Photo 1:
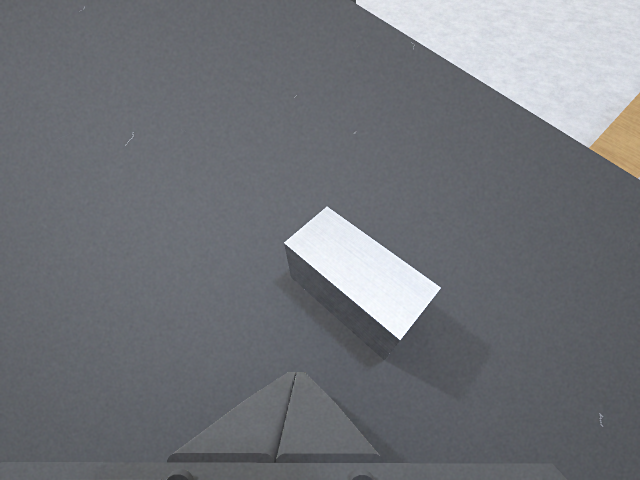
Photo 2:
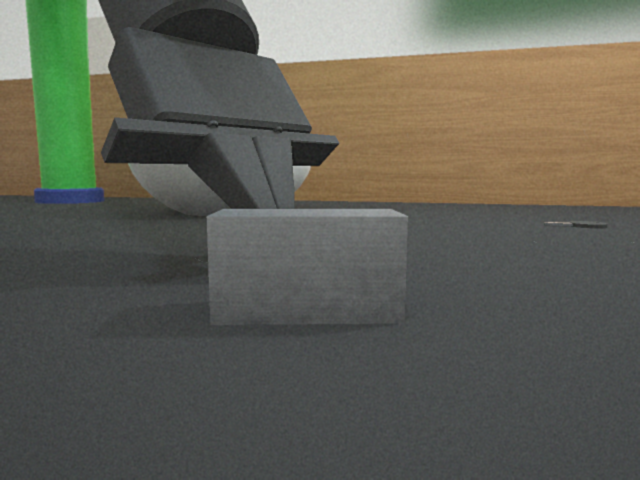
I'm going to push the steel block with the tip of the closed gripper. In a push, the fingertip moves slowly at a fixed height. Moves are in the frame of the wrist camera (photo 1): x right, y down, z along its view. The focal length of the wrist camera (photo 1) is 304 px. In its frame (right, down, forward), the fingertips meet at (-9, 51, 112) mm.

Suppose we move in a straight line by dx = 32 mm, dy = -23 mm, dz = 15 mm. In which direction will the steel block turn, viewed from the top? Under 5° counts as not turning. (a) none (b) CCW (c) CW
b
